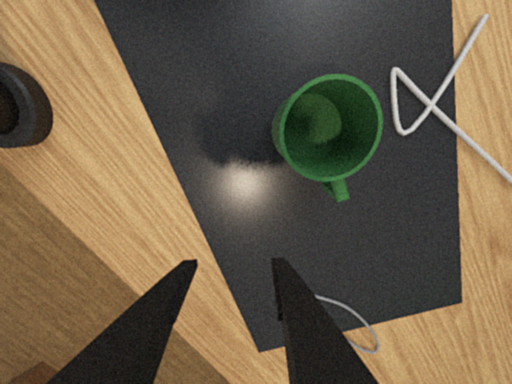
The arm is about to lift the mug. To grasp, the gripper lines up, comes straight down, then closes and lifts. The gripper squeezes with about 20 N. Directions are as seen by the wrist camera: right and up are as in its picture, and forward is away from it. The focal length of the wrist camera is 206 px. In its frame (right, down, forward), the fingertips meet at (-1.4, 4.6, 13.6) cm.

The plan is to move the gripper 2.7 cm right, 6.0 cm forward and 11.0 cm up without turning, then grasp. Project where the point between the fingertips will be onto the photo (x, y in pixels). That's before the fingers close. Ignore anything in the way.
(269, 124)

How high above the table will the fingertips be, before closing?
4.8 cm

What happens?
It's held firmly, and lifts cleanly.

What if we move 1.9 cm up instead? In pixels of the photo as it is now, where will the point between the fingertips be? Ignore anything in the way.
(234, 232)

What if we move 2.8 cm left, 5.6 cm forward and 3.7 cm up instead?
(210, 202)

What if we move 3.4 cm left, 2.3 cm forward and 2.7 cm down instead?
(193, 286)

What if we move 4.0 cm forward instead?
(239, 245)

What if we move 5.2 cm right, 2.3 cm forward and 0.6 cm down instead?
(304, 258)

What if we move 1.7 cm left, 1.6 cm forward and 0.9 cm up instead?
(213, 241)

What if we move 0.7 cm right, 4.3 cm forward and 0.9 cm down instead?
(248, 255)

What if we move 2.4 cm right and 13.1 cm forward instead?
(263, 227)
